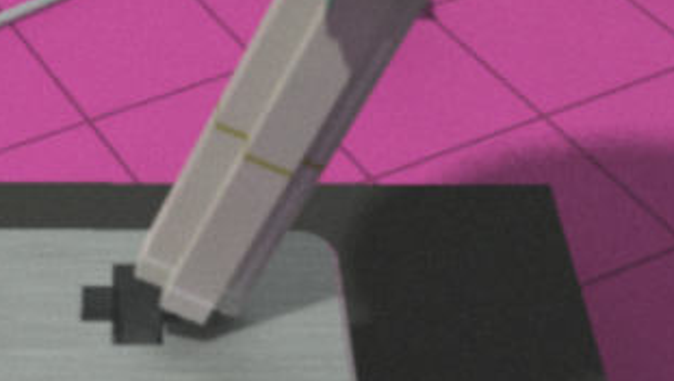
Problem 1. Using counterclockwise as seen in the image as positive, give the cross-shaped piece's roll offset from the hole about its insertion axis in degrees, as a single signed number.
-10
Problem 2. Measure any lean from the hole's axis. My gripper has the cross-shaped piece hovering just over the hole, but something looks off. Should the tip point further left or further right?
Further right.
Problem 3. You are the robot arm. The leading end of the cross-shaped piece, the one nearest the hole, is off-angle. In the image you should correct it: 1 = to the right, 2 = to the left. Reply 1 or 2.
1
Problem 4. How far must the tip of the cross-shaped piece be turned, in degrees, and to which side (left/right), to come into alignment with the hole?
20 degrees, right
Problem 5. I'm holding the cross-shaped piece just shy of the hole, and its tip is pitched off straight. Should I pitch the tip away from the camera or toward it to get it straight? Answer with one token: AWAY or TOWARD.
AWAY
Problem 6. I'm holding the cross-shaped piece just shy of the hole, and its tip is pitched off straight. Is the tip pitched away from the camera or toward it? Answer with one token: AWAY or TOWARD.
TOWARD
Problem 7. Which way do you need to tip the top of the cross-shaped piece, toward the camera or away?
toward
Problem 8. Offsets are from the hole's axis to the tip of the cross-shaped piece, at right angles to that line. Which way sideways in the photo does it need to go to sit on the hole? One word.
left
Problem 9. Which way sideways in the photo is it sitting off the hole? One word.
right
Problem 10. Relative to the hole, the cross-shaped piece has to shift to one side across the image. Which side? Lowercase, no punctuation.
left
